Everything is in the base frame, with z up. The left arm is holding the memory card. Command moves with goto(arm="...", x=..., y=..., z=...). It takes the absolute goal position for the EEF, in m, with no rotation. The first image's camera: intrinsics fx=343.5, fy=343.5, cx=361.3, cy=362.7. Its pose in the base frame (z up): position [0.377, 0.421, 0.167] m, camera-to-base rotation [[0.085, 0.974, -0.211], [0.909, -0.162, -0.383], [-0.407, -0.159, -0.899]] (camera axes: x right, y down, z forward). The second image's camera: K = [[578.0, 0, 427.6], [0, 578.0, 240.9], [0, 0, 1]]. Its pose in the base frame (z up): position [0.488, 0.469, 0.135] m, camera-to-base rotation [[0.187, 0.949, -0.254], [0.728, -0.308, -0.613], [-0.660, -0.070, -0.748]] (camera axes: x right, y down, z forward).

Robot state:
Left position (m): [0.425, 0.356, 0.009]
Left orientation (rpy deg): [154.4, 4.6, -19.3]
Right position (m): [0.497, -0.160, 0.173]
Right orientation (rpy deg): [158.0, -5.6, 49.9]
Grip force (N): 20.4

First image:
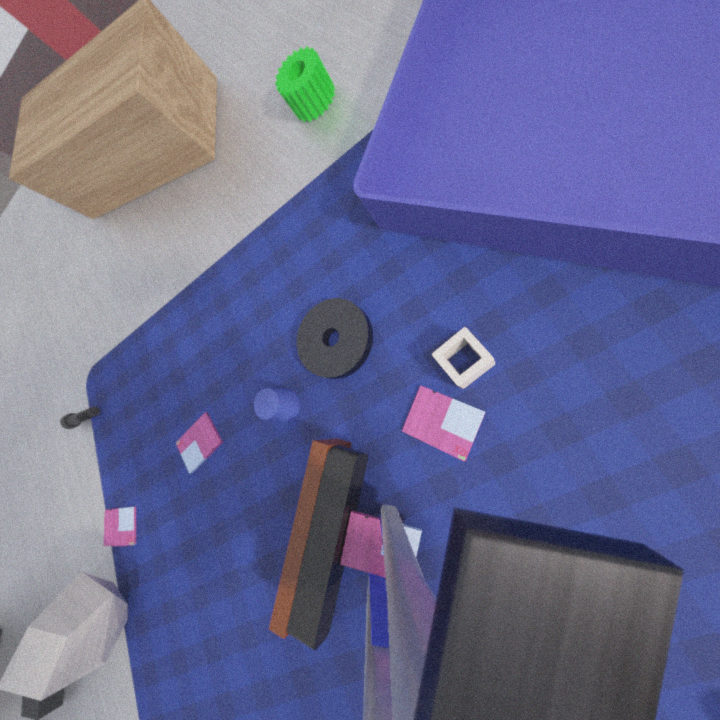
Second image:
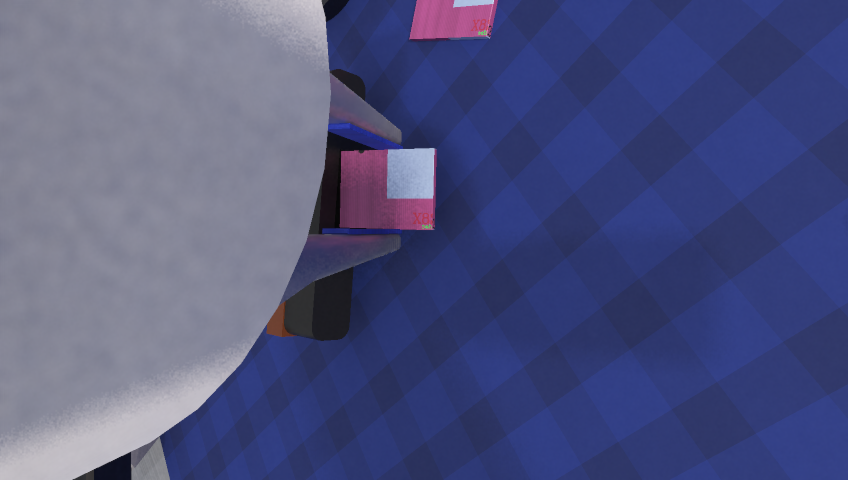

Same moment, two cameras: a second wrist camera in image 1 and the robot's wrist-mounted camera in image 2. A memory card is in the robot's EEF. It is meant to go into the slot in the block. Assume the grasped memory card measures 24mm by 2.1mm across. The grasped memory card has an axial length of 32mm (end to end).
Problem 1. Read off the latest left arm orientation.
[154.4, 4.6, -19.3]
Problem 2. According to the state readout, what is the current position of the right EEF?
[0.497, -0.160, 0.173]
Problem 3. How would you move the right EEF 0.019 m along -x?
goto(arm="right", x=0.478, y=-0.160, z=0.173)
